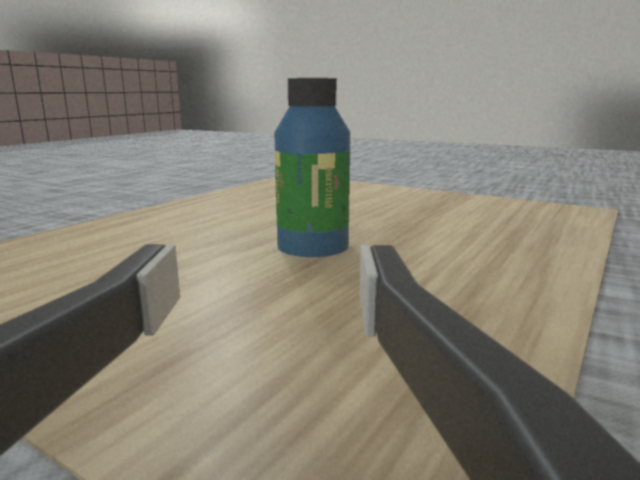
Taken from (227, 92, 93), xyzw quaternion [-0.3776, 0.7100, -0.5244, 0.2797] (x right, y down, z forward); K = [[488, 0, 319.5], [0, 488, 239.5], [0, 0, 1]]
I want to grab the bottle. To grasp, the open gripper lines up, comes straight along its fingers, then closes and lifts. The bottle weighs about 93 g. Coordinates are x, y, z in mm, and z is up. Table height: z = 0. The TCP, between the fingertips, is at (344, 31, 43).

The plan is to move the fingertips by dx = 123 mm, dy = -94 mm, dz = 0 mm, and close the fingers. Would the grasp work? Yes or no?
Yes

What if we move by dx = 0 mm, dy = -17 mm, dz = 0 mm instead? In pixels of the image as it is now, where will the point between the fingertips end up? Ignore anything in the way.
(318, 260)

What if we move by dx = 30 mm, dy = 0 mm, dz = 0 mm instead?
(226, 245)
